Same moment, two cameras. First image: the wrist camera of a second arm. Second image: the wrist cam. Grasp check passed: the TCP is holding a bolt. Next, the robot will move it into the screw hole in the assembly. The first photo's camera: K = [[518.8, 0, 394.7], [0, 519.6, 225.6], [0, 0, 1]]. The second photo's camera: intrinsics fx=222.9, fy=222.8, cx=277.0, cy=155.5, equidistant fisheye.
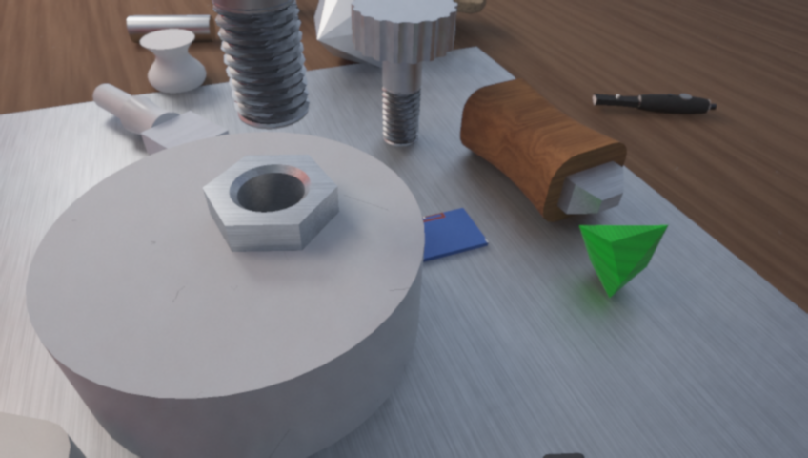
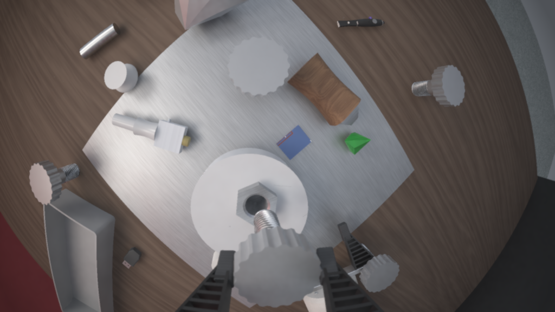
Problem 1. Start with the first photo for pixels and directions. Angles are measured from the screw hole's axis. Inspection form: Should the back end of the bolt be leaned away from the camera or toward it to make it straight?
The back end should be leaned 2.3° away from the camera.

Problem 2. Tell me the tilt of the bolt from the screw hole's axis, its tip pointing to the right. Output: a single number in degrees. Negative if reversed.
+0.9

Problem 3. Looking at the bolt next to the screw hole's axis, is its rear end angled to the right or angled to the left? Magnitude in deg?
0.9° left

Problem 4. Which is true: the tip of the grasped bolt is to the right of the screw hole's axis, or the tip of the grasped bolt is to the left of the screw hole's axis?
right

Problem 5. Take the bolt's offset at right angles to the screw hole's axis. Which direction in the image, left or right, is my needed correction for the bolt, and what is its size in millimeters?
Left, 4.5 mm

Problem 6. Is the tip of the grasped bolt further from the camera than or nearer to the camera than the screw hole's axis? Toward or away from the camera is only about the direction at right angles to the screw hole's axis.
nearer

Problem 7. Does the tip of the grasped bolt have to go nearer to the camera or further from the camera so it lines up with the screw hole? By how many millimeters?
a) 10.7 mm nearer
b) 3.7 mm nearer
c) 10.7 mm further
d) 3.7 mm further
d
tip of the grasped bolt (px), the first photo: (273, 111)
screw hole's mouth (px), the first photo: (270, 186)
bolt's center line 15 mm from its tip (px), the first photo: (265, 59)
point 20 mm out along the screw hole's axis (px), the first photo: (260, 130)
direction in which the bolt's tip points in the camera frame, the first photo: [-0.01, 0.72, 0.69]
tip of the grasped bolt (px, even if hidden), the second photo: (265, 219)
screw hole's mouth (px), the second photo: (256, 206)
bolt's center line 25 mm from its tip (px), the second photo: (269, 236)
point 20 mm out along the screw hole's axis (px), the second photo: (257, 215)
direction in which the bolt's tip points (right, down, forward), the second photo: [-0.15, -0.21, 0.97]
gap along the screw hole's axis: 27.6 mm
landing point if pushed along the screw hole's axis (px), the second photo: (262, 206)
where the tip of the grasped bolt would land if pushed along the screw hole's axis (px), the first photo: (286, 191)

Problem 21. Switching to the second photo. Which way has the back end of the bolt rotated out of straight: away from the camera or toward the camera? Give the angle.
Away from the camera, 2.5°

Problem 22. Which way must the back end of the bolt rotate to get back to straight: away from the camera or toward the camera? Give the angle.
Toward the camera, 2.5°
